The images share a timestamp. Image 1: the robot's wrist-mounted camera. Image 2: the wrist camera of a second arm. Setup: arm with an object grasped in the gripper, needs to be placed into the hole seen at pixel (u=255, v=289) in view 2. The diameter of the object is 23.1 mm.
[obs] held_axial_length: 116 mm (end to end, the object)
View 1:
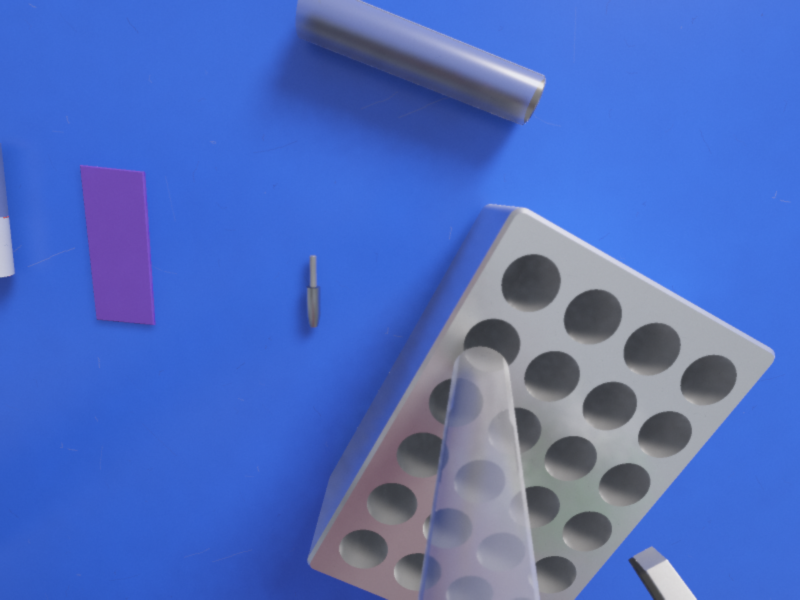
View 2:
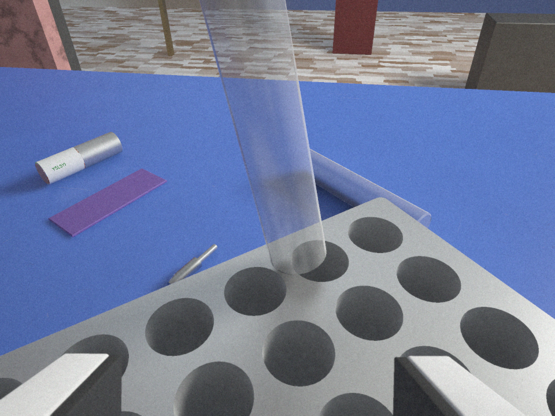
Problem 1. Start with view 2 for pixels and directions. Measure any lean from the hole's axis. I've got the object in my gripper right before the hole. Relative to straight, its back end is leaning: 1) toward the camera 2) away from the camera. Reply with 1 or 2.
2
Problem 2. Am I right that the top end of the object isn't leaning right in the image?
Yes
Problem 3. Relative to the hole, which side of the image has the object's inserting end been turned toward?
Right
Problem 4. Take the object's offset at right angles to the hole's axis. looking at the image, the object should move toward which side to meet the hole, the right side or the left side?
the left side
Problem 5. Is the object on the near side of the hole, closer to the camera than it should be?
No
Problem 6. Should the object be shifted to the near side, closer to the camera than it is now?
Yes
